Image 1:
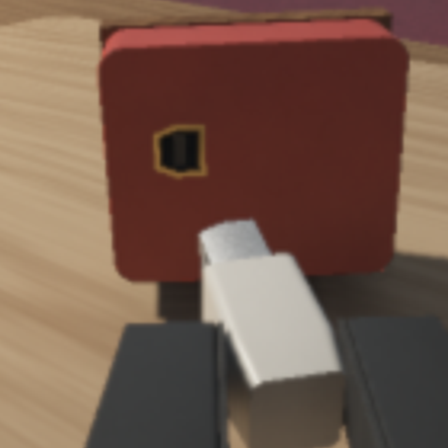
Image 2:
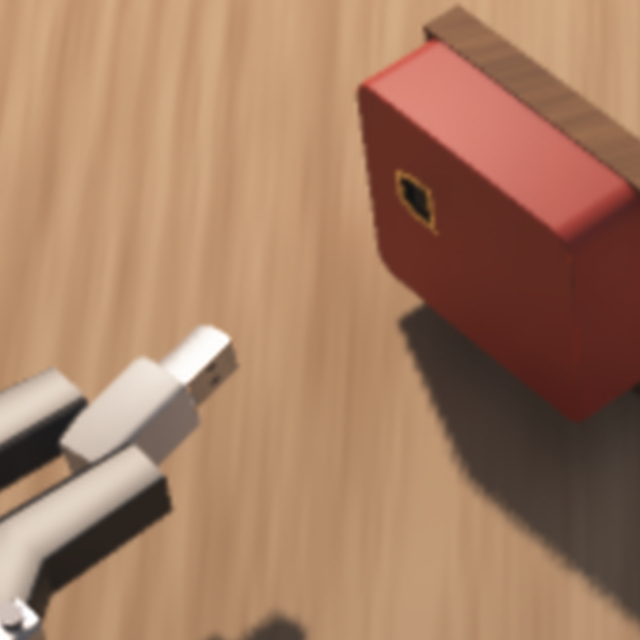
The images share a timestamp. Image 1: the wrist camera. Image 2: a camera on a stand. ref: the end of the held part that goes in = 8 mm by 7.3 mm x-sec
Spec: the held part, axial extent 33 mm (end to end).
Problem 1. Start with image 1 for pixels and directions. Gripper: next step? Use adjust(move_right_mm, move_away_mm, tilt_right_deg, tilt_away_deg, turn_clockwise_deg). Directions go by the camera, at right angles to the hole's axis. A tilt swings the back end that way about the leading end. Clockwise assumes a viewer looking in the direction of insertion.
adjust(-6.3, 2.7, -9, -6, 0)
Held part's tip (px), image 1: [226, 247]
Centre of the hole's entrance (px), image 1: [179, 151]
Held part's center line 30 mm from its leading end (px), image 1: [289, 397]
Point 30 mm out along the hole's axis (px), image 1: [181, 214]
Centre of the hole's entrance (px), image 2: [415, 198]
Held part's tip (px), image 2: [219, 343]
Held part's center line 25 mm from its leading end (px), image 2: [118, 441]
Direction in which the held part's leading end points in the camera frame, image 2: [0.59, -0.66, 0.47]
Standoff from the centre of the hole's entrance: 48.0 mm
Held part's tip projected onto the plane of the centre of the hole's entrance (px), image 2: [436, 204]
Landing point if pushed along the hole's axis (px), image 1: [211, 135]
